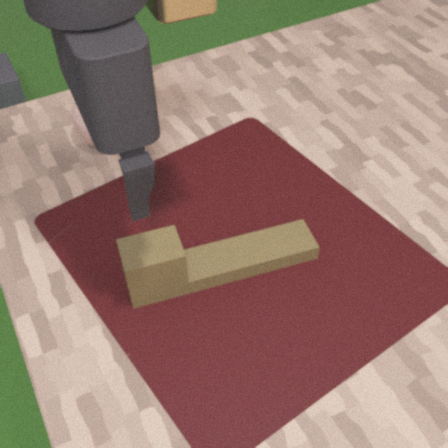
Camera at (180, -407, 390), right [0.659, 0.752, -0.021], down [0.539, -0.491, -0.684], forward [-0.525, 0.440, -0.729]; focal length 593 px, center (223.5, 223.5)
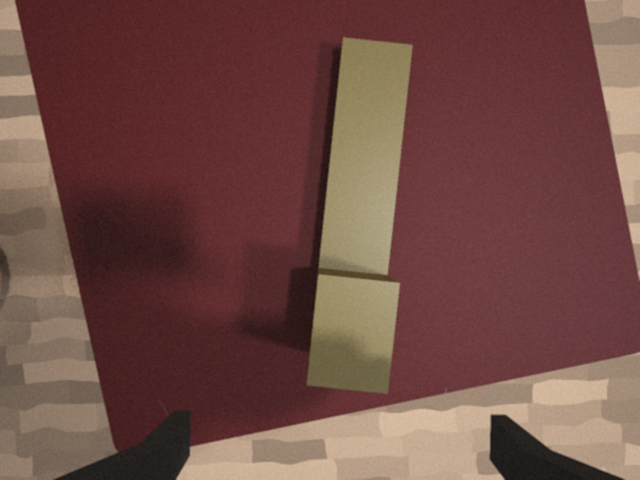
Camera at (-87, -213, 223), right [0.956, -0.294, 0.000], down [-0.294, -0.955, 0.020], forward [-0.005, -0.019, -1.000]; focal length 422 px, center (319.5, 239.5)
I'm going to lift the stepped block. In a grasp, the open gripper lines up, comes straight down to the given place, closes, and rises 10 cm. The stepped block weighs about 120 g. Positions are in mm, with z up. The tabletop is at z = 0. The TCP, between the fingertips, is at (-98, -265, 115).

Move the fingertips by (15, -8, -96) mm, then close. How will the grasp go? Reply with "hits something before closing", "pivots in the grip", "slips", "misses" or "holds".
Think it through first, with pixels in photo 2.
Open fingertips: (284, 346) and (444, 348)
Their height above the table: 20 mm
Way in: clear.
The fingers overlap it by 27 mm from their tips.
Width at the pads: 34 mm
Once gripped, the pads press on it head-on.
Weight: about 120 g
Center of mass: (355, 249), 47 mm horizontally from the middle of where it's gripped
The pads can hold that.
Answer: holds

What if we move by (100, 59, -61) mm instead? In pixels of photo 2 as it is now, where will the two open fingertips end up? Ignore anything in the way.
(433, 144) and (627, 147)

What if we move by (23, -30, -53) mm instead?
(313, 424) and (513, 426)

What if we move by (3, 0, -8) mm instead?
(209, 416) and (488, 420)
